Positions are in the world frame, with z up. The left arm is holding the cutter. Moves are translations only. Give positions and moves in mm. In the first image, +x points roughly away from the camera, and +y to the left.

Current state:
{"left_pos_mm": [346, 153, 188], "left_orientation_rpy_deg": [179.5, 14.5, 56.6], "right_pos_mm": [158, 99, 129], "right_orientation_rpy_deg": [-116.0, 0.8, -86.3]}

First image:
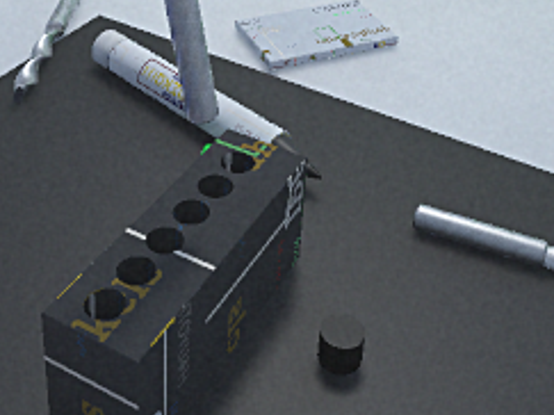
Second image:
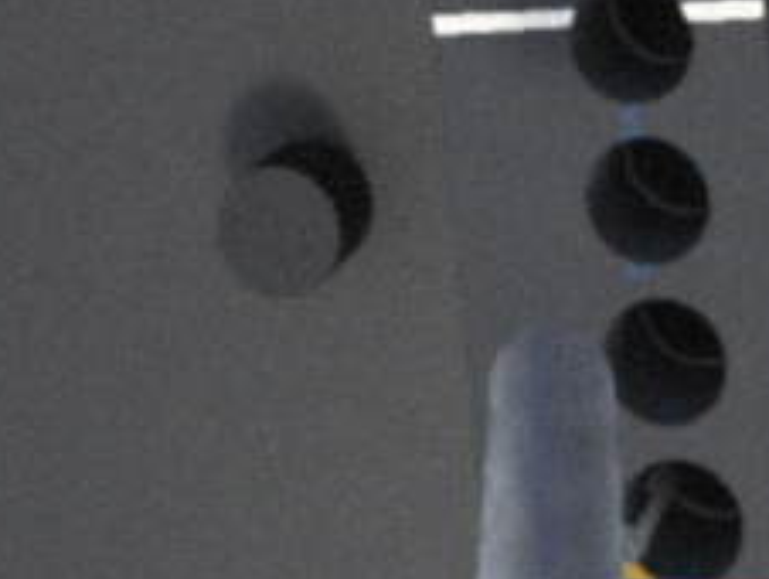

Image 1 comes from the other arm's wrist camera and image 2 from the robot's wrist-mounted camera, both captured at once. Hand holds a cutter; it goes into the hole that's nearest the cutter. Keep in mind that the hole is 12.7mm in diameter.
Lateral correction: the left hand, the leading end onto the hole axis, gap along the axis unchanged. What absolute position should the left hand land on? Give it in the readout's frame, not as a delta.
[342, 156, 188]
